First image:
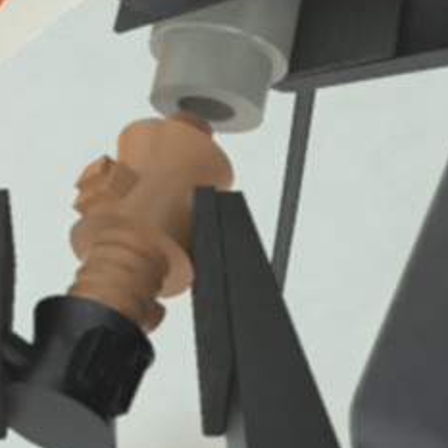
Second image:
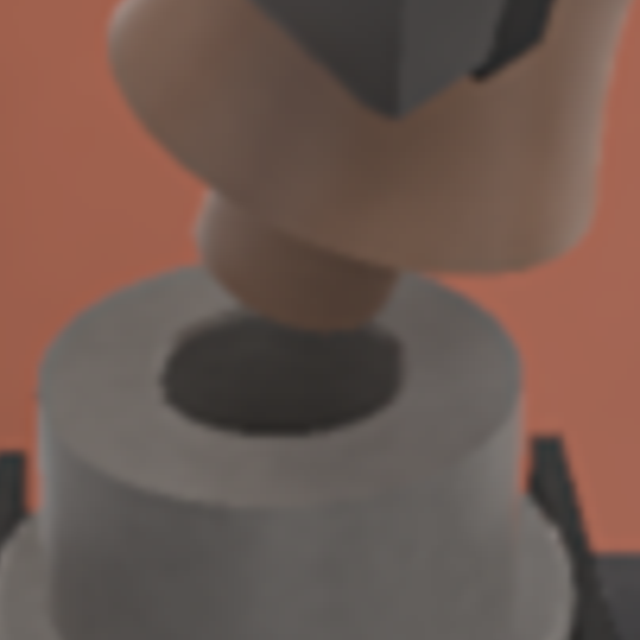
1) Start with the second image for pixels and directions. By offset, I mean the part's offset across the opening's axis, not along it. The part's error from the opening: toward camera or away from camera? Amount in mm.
Away from camera, 2 mm.
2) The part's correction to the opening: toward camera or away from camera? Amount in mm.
Toward camera, 2 mm.
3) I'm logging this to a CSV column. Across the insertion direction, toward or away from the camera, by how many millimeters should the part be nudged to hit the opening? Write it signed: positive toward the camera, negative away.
2
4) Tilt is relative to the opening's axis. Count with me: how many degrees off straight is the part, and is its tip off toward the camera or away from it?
9 degrees, away from the camera.
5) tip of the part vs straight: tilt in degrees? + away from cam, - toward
+9°
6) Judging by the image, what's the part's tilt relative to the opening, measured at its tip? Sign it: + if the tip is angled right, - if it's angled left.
-19°
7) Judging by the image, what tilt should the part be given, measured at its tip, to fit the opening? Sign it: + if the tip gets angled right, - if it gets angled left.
19°
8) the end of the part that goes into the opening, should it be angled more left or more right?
right
